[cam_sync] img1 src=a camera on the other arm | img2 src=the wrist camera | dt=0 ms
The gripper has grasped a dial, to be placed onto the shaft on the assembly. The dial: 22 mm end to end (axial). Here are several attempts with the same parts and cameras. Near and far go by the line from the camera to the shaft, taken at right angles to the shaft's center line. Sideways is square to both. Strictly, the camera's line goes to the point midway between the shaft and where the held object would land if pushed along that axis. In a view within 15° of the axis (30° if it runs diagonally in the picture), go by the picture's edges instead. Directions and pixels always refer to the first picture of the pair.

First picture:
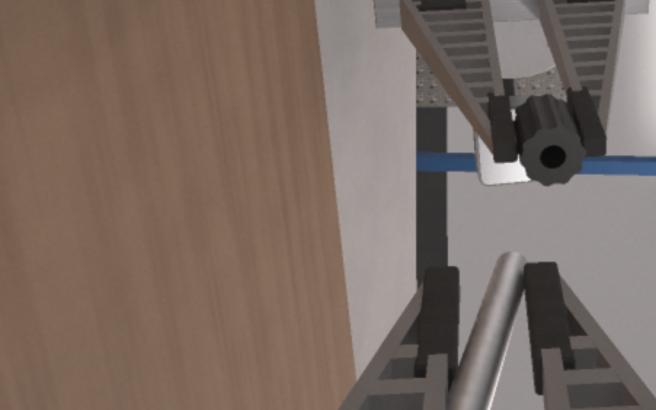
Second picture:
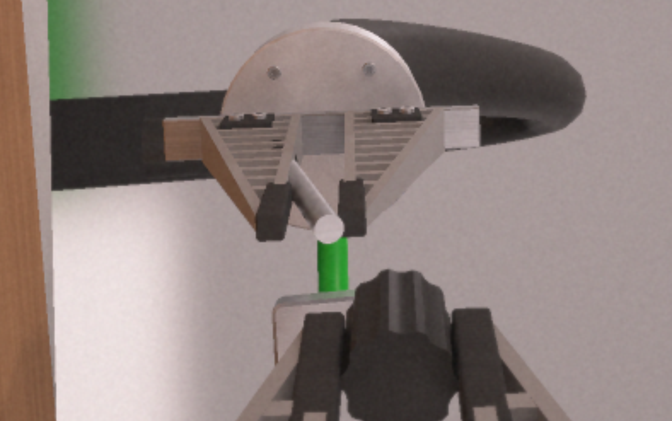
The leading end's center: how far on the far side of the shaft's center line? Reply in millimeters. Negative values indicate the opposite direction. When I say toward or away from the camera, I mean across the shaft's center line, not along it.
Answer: 0
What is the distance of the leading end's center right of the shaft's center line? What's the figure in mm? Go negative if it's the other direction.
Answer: 1
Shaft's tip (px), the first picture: (512, 266)
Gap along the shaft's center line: 53 mm

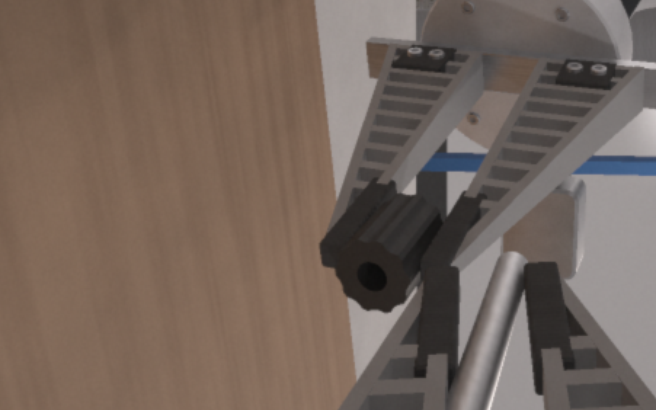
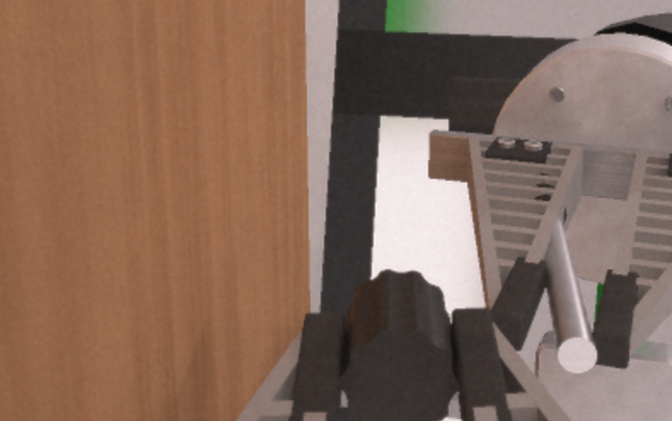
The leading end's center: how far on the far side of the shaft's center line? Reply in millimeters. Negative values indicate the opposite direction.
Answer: 21
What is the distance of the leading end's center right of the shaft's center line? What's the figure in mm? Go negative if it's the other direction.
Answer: -26
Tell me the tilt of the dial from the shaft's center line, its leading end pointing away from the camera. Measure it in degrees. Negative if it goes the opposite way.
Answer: 3
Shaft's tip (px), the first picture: (512, 266)
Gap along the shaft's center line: 3 mm

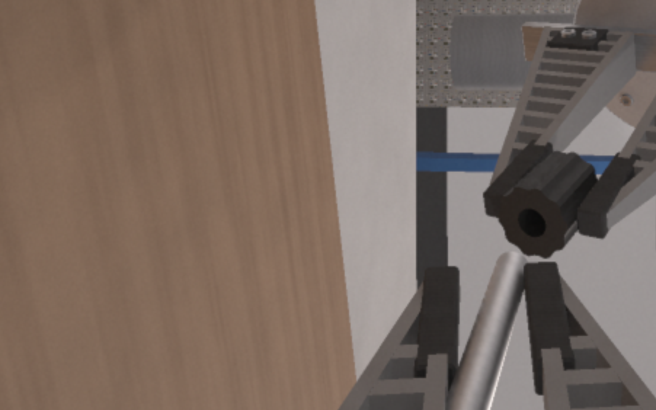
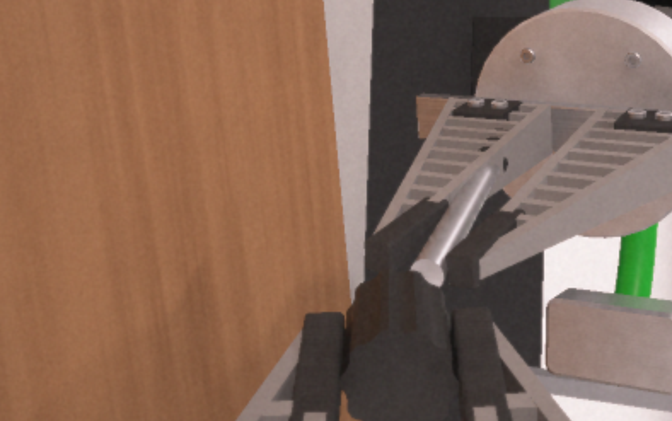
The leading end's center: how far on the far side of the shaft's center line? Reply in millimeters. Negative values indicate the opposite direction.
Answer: 2
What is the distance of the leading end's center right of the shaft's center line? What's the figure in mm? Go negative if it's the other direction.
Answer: 1
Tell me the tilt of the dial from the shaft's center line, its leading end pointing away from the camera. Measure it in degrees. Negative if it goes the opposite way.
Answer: 5
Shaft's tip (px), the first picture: (512, 266)
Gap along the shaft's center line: 22 mm

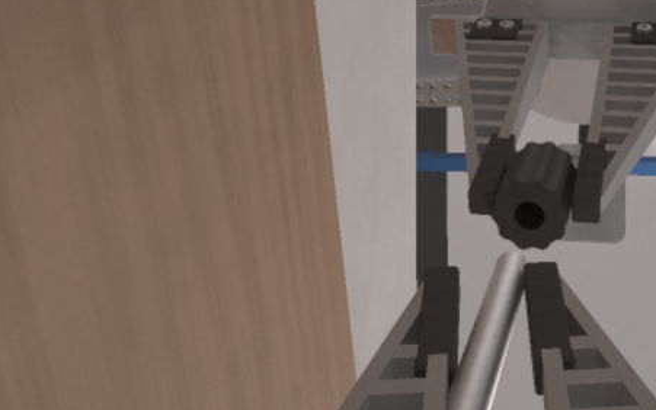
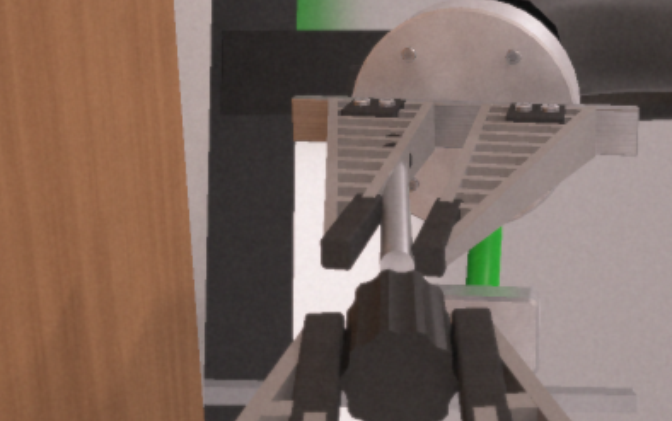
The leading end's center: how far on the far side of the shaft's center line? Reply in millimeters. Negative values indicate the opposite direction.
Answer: 0
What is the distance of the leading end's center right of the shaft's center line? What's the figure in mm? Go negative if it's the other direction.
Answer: 0
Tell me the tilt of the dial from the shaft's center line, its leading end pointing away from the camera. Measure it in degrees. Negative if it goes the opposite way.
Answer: 0
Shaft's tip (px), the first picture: (512, 266)
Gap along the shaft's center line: 21 mm
